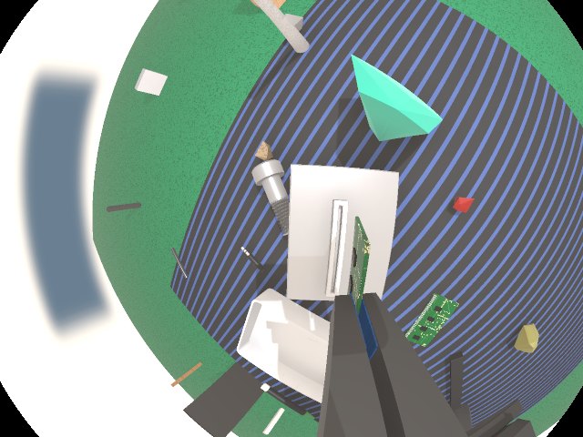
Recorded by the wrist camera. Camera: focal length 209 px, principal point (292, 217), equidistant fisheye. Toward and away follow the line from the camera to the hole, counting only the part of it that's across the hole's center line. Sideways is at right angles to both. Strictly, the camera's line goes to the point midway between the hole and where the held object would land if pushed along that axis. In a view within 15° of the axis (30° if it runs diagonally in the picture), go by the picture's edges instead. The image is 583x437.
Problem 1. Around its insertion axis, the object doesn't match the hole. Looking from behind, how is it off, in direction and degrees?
Counter-clockwise by 2°
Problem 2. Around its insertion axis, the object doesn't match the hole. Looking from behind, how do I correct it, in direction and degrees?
Clockwise by 2°
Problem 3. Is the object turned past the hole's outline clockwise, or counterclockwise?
counterclockwise
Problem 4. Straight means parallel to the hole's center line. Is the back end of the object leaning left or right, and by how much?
Left, 10°
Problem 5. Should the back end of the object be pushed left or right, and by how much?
Right, 10°
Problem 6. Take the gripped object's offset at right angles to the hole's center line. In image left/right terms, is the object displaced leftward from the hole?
No
